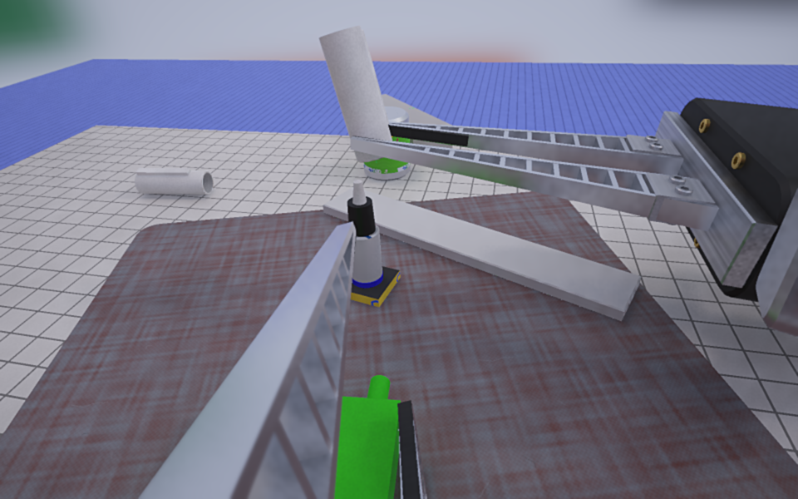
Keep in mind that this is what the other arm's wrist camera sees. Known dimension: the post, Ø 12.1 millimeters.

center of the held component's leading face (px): (376,155)
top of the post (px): (357,181)
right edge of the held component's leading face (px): (394,150)
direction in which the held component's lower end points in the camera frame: [0.26, 0.88, 0.38]
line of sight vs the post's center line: 64 degrees
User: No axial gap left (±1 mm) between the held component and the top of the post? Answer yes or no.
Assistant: no
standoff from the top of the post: 11.6 mm
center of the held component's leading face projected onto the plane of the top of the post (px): (377,182)
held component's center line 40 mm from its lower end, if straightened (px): (368,49)
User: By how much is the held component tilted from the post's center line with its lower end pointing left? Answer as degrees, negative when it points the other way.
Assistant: -12
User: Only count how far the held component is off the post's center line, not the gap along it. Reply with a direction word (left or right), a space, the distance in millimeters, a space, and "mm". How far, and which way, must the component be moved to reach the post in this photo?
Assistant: left 8.3 mm
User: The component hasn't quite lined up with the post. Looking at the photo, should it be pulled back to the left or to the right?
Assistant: It should be pulled back to the left.
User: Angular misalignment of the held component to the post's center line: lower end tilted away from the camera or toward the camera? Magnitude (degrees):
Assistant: toward, 12 degrees
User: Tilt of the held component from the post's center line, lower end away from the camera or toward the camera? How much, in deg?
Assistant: toward, 12 degrees
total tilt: 17 degrees
